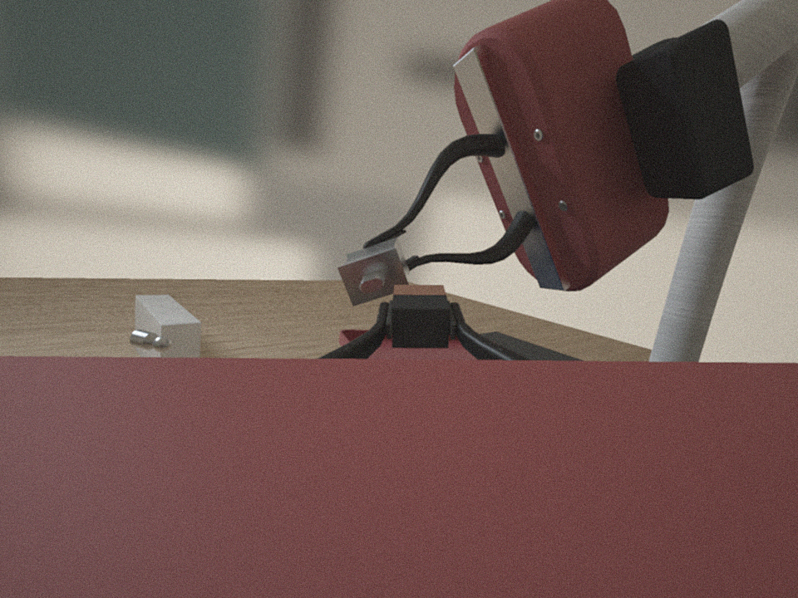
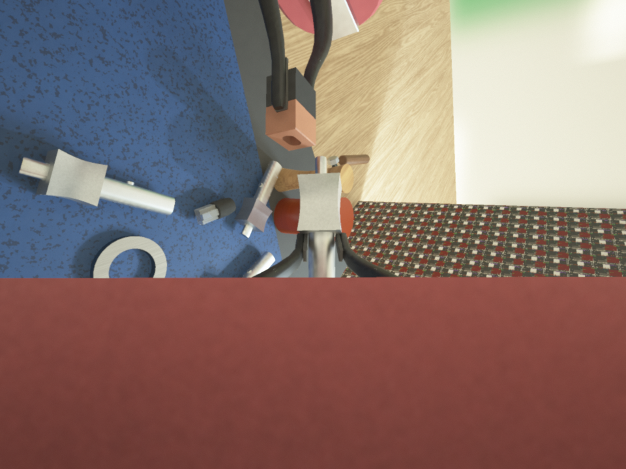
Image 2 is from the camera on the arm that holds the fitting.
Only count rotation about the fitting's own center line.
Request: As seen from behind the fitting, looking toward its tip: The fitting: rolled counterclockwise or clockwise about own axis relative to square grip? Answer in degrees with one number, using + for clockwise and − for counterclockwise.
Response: -7
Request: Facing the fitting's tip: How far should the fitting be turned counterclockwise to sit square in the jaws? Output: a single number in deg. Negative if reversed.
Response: 7
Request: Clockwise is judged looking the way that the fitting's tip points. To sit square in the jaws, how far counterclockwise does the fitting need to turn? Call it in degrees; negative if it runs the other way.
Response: -7
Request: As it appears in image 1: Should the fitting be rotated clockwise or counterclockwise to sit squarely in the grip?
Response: counterclockwise
